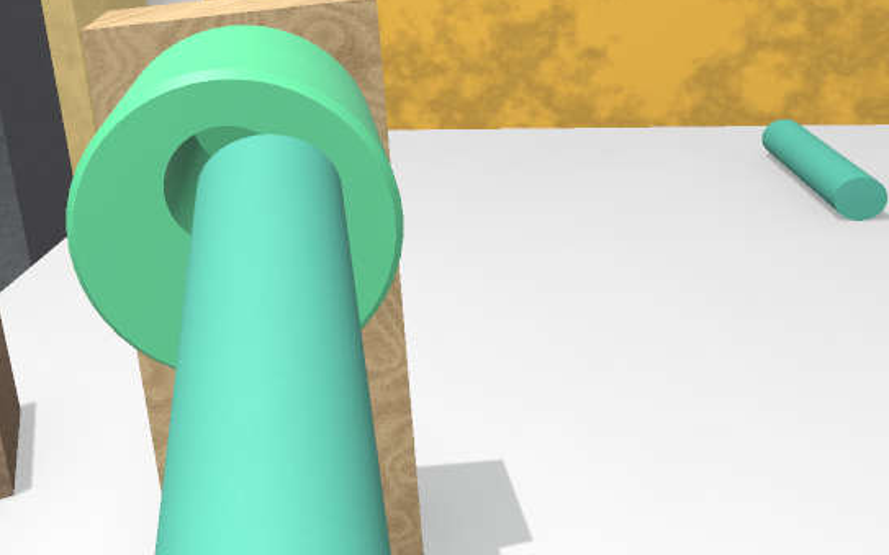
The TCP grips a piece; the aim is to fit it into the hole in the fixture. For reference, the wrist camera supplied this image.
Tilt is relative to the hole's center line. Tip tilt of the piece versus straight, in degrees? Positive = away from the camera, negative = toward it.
-17.2°

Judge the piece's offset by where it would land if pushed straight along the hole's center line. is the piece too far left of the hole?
no

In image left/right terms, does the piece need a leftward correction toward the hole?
Yes

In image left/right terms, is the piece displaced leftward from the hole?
No

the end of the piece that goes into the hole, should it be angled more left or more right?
right

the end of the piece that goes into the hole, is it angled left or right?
left

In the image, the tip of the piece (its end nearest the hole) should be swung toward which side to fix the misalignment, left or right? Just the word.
right

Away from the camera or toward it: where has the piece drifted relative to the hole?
Toward it

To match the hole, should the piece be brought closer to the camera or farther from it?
Farther

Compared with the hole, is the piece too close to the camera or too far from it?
Too close
